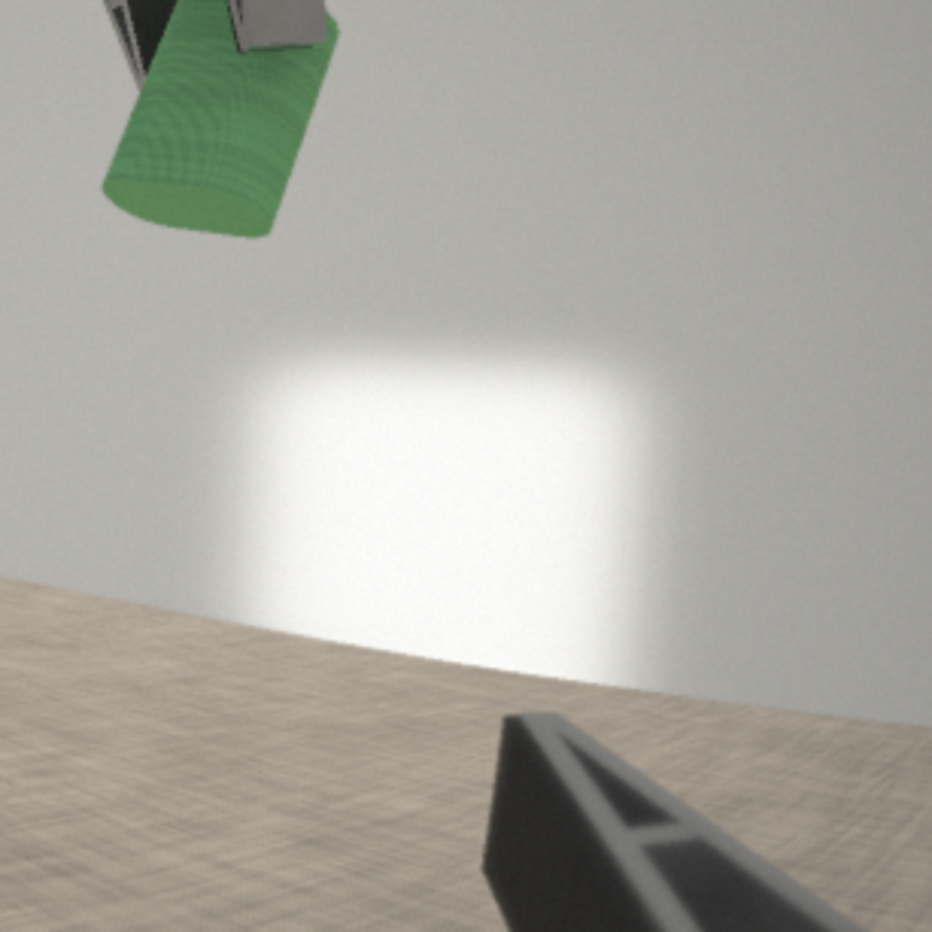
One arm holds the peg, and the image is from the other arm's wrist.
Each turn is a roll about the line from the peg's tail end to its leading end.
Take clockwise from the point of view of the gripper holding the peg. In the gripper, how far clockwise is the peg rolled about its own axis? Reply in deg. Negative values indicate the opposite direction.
-31
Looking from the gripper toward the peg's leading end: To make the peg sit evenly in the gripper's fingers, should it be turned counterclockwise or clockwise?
Clockwise
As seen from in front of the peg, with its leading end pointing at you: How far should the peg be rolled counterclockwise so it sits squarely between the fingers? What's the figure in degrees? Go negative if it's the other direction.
31
